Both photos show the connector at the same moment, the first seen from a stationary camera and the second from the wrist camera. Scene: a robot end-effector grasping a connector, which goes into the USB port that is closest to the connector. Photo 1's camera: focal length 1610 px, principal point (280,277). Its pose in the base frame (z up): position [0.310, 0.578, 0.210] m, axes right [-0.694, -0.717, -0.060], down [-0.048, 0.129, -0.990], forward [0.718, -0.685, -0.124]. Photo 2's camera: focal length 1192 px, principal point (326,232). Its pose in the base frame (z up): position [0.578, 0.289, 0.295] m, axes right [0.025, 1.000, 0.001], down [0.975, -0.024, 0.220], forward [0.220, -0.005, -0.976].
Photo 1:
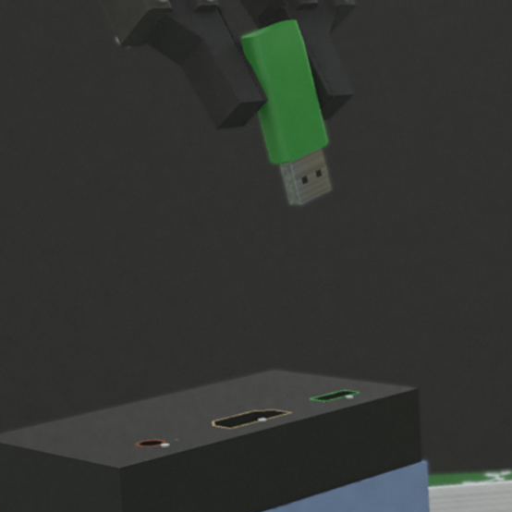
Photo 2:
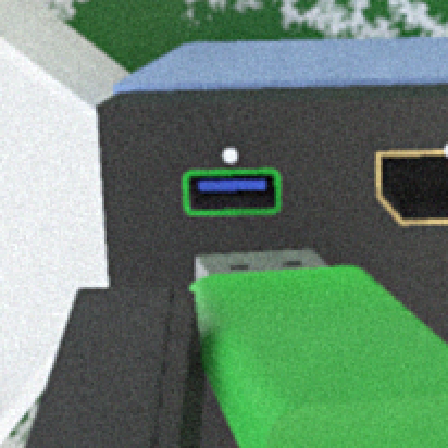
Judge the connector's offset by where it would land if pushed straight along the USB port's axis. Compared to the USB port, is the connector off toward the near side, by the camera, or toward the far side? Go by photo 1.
Toward the near side, 5.9 mm.
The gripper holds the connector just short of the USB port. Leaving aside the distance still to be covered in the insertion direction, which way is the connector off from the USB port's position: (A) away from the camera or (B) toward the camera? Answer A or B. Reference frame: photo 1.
B
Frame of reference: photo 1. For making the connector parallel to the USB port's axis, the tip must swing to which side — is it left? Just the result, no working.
yes
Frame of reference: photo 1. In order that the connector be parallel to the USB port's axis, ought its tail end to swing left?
no
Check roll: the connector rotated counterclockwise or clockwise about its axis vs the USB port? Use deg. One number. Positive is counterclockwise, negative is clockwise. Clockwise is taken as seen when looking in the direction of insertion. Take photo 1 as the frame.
-1
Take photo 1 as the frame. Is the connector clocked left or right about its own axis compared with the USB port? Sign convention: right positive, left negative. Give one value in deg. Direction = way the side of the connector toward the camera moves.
-1
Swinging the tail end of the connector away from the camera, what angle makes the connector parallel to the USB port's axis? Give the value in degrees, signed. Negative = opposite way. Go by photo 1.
10
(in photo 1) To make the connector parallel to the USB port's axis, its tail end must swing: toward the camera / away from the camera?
away
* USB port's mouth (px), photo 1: (334,395)
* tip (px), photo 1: (310,197)
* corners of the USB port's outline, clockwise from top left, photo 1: (311,399), (344,390), (358,392), (325,401)
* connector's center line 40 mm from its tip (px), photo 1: (273,49)
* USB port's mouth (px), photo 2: (232,192)
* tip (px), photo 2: (254,273)
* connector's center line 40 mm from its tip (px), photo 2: (364,416)
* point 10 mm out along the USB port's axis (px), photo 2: (226,205)
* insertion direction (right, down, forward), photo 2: [0.00, -0.22, 0.98]
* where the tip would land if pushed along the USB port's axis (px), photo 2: (276,179)
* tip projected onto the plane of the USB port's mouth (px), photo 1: (322,400)
